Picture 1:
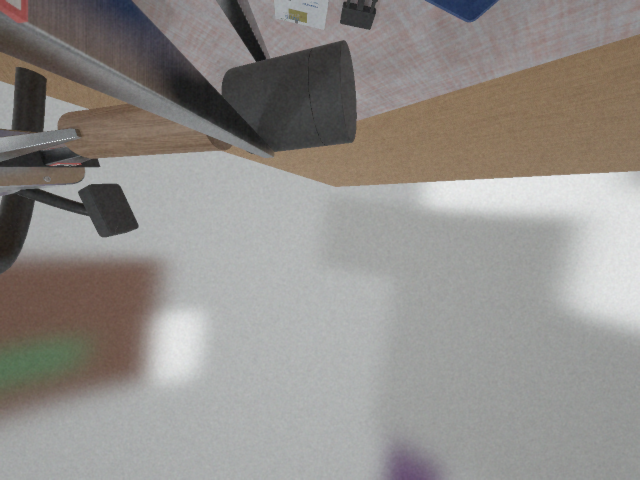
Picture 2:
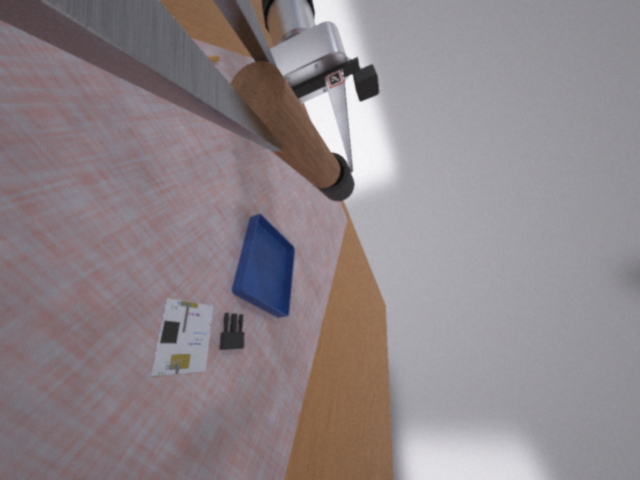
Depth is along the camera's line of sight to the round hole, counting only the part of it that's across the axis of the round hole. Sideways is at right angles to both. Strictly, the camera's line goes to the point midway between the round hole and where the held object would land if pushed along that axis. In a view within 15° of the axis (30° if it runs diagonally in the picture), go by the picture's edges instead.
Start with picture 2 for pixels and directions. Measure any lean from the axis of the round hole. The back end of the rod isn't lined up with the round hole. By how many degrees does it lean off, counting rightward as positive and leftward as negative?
-3°
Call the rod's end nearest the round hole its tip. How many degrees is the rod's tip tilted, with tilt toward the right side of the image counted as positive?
3°
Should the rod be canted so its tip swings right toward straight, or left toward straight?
Left
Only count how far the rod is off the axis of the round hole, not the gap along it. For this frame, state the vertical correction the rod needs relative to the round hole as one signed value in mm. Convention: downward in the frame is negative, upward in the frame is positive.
+6.8 mm
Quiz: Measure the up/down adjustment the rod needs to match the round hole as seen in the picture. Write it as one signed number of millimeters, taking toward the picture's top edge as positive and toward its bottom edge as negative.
+6.8 mm
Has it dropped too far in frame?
Yes
